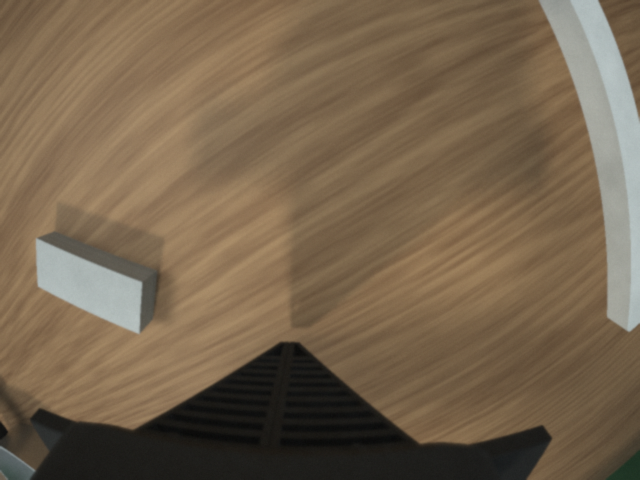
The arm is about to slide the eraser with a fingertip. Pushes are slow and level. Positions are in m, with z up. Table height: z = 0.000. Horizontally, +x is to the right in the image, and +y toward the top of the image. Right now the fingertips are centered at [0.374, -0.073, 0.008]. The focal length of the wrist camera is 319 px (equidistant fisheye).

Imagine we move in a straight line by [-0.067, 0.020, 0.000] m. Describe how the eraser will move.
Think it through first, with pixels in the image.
The push goes from [290, 348] to [125, 295].
In the image, it goes mostly left.
The center of mass is at [91, 279].
The push's line passes through the center of mass.
Pushing left, through the center of mass, slides it with almost no turn.
Answer: It slides along with almost no turn.

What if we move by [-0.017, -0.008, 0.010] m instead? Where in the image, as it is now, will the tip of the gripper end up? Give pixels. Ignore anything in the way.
[243, 379]

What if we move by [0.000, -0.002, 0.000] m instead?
[290, 352]
